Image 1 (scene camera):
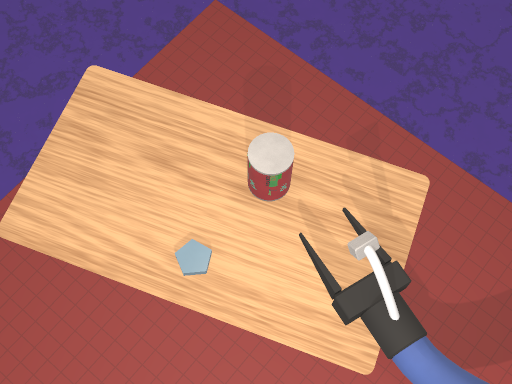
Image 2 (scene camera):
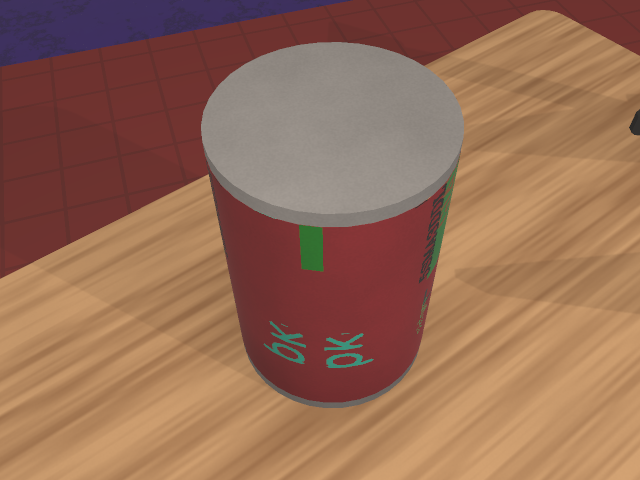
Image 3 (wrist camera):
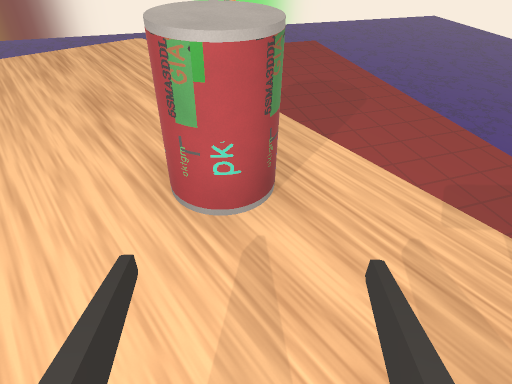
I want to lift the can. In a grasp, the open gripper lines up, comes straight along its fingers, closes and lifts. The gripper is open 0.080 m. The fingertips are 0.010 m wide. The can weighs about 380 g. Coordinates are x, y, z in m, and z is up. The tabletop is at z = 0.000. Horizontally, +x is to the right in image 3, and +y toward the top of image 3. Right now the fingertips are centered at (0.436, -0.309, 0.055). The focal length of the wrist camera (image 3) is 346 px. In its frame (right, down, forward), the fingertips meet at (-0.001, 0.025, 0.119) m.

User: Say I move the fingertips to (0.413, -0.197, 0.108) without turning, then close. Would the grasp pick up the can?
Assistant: Yes.

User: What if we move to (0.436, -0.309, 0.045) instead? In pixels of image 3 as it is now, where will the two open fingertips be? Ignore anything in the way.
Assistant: (141, 281) and (361, 285)

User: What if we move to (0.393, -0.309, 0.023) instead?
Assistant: (43, 313) and (243, 317)

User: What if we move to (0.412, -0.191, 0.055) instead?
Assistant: (148, 112) and (279, 115)

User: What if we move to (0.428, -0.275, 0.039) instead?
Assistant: (145, 226) and (323, 230)

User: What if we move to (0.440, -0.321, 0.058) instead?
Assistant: (136, 285) and (391, 290)

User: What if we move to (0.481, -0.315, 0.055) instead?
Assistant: (267, 278) and (506, 283)

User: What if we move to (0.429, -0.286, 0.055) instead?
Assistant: (134, 217) and (335, 221)
